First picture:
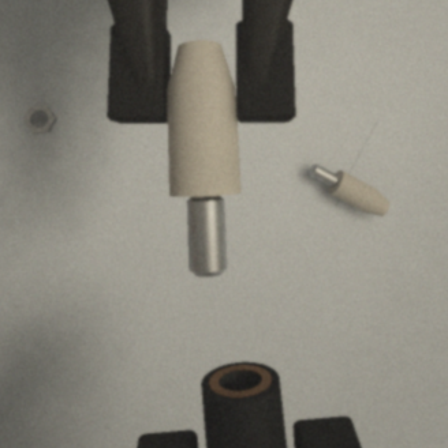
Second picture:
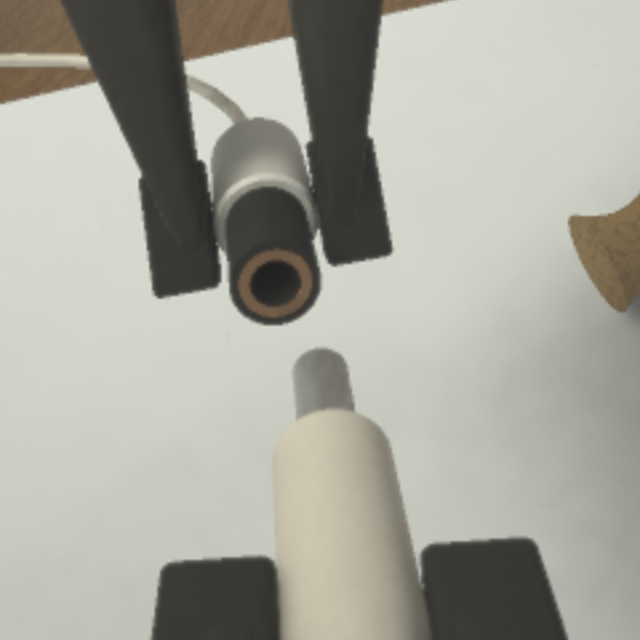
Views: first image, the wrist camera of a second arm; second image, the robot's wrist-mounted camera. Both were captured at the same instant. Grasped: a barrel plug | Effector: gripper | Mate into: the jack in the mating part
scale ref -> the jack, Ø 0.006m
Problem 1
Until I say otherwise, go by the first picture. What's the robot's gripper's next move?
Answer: Tilt the barrel plug's rear end 3° left, pivoting on its leading end. Move the barrel plug 3 mm right. Then slide it straight in.
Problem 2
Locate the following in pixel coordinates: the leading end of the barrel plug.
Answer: (208, 274)
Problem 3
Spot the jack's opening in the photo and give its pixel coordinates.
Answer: (240, 380)
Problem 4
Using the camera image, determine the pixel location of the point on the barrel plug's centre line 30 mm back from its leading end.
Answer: (200, 68)
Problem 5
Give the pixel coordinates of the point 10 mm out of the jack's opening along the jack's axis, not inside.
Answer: (232, 301)
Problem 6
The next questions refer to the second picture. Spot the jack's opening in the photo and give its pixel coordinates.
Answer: (275, 283)
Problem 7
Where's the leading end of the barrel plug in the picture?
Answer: (319, 366)
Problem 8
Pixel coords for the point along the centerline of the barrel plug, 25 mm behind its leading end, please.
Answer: (355, 634)
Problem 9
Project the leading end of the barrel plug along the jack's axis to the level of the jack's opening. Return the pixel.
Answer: (301, 278)
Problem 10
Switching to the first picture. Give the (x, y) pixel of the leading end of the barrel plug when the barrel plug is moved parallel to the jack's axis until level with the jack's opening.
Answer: (217, 382)
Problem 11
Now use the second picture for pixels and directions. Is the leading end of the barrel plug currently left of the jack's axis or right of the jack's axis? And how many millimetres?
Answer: right, 3 mm
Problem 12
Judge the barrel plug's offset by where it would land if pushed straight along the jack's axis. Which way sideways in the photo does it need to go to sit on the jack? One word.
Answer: left
